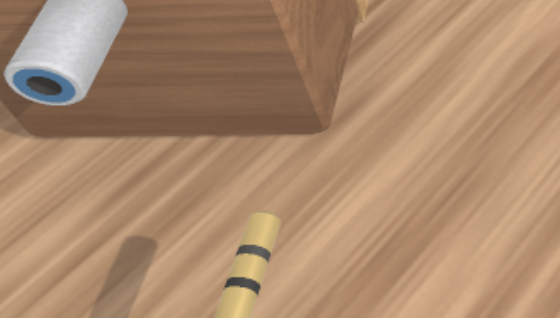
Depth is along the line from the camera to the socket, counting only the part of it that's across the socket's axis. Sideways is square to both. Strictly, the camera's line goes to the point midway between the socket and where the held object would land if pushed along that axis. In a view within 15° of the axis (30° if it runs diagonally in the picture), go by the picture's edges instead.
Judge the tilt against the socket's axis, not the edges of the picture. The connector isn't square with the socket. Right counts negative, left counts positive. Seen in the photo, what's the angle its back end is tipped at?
2.3°
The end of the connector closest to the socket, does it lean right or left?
It leans right.
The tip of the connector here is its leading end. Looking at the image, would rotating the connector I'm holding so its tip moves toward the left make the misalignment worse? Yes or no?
No
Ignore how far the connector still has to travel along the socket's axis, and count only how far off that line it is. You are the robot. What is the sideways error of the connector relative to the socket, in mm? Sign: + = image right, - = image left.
+27.8 mm
